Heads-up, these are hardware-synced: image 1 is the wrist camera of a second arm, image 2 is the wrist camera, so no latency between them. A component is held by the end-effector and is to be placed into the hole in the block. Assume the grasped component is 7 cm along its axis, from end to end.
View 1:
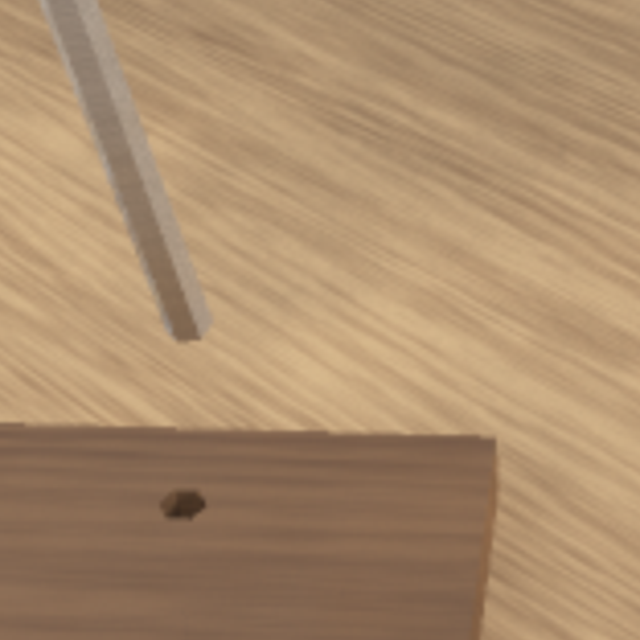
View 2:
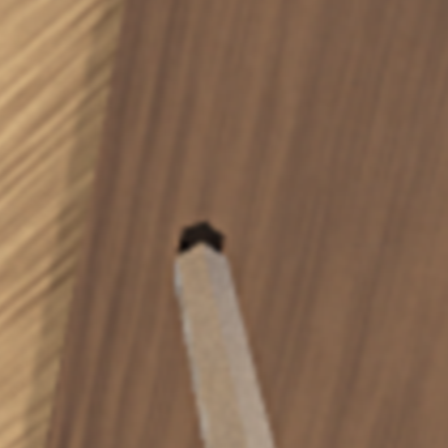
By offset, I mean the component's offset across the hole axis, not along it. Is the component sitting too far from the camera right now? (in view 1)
No
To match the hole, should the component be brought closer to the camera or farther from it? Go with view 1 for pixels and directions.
Farther
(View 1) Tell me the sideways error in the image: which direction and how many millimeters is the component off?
Right, 4.3 mm
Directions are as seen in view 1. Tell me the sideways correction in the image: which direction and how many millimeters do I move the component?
Left, 4.3 mm
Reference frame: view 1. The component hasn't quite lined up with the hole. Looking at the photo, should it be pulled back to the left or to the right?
It should be pulled back to the left.
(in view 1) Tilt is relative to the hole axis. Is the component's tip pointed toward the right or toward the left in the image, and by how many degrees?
Toward the right, 8.1°
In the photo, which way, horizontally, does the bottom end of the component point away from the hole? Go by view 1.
Right
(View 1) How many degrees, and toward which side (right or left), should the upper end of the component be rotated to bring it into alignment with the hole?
8.1° to the right
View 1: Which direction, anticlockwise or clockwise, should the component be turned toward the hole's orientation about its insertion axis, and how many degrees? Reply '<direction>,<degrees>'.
clockwise,8.5
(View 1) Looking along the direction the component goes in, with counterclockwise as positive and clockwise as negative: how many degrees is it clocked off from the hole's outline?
8.5°
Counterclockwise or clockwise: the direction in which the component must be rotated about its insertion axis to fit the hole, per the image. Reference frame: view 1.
clockwise
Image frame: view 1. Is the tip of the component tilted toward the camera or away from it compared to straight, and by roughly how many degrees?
Away from the camera, 6.0°
